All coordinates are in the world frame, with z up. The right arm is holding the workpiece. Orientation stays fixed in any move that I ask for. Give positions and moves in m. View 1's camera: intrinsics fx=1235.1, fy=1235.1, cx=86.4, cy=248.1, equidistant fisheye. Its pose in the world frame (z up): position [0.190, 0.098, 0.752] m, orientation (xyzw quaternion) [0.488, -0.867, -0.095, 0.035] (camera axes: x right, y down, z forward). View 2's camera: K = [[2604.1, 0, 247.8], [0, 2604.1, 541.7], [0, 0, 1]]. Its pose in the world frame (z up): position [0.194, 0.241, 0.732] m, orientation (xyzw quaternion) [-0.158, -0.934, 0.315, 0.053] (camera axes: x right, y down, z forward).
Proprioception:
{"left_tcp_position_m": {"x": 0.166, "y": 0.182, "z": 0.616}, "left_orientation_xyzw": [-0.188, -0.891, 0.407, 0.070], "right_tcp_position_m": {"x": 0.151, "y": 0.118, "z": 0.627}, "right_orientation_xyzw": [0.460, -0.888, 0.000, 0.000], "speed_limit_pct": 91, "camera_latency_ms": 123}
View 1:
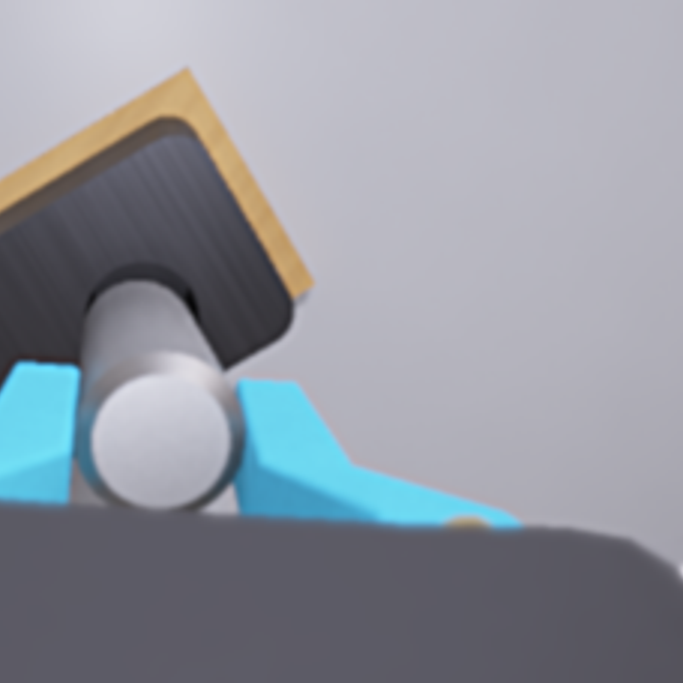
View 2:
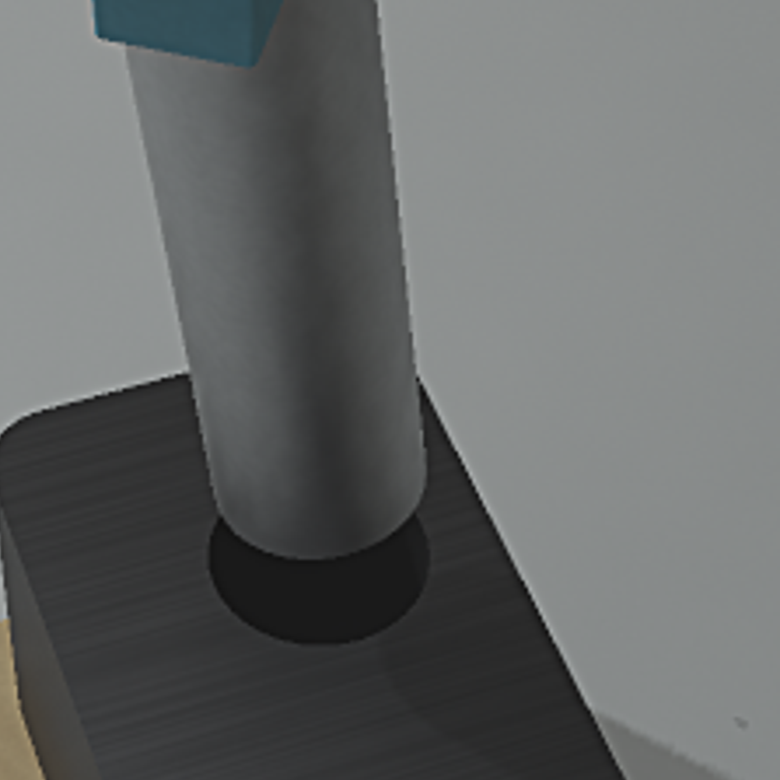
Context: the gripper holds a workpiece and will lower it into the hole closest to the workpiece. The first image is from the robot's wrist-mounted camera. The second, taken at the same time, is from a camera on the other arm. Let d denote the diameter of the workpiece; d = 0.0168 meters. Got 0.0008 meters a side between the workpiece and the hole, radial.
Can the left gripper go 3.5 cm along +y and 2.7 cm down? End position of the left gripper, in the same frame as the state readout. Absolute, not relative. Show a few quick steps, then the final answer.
Now at {"x": 0.166, "y": 0.182, "z": 0.616}
Move by {"x": 0.000, "y": 0.035, "z": -0.027}
x: 0.166 + 0.000 = 0.166
y: 0.182 + 0.035 = 0.217
z: 0.616 - 0.027 = 0.589
So: {"x": 0.166, "y": 0.217, "z": 0.589}

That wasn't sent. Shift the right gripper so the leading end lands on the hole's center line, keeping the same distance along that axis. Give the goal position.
{"x": 0.151, "y": 0.117, "z": 0.627}
